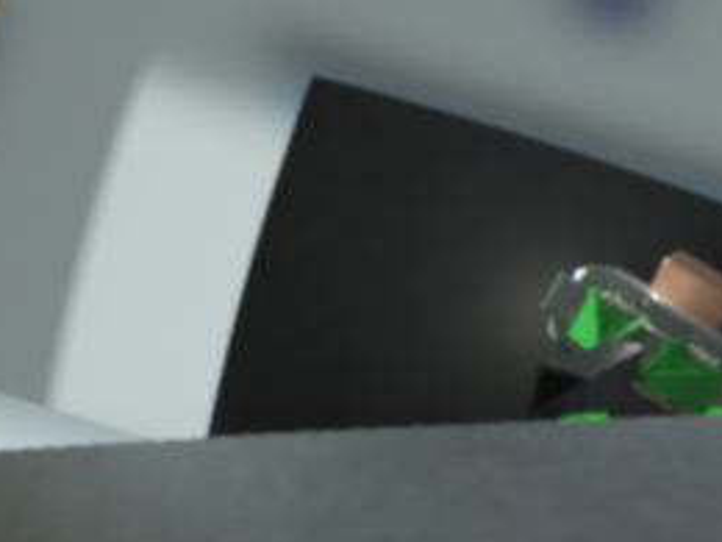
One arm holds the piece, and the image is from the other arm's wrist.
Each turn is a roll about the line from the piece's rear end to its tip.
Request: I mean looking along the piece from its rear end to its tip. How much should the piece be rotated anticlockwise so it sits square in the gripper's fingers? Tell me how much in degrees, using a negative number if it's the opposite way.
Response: 16
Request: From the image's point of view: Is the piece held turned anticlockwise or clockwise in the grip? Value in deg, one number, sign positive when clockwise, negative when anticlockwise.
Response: -16
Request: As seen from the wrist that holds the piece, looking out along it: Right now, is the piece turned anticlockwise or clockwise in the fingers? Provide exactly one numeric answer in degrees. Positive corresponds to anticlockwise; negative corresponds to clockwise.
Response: -16
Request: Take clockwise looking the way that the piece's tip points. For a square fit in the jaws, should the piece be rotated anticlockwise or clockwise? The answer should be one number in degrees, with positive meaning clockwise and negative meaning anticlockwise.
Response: -16
